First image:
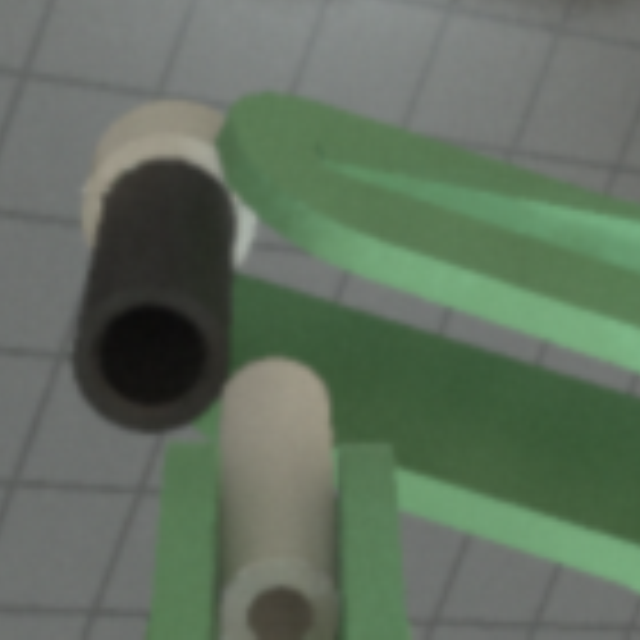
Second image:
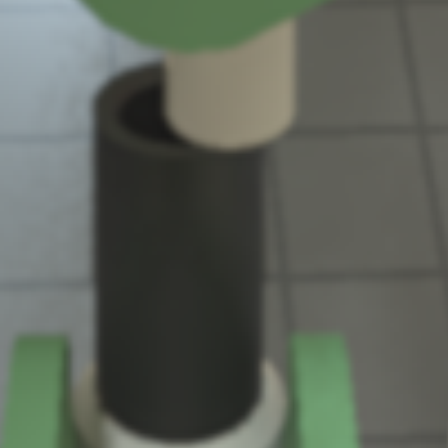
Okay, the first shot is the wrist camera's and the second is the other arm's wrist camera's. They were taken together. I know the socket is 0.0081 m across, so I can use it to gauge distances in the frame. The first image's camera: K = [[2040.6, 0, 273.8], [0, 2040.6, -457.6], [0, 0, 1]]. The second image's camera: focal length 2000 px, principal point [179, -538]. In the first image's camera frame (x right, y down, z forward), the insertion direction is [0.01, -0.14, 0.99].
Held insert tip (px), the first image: [274, 408]
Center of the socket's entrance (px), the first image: [150, 360]
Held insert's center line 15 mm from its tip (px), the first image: [278, 546]
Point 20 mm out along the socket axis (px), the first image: [129, 526]
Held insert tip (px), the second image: [231, 109]
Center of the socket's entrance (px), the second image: [179, 105]
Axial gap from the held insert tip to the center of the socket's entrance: 5 mm
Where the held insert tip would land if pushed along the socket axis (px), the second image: [230, 183]
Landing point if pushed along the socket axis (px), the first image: [275, 369]
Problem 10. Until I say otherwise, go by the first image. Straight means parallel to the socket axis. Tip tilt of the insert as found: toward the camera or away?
As found, the tip is tilted 2° toward the camera.
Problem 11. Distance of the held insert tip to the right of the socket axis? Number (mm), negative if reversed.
+9
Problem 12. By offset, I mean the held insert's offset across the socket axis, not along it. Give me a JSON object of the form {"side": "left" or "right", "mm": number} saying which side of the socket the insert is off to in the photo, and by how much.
{"side": "right", "mm": 9}
